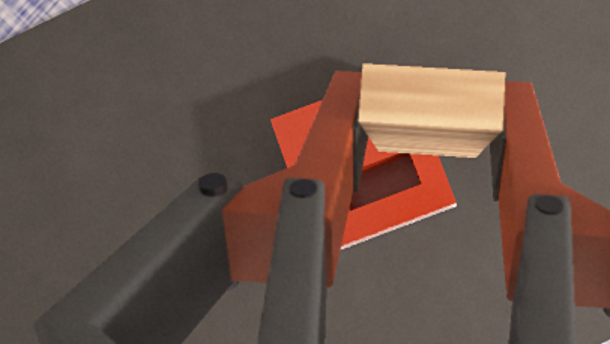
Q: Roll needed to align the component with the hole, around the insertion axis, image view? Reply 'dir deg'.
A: ccw 24
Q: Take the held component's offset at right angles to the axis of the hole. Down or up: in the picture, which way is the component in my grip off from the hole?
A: up
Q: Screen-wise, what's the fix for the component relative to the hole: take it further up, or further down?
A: Take it further down on the screen.
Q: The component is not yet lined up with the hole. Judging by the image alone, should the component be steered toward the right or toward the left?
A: Toward the left
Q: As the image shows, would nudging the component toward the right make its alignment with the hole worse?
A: Yes
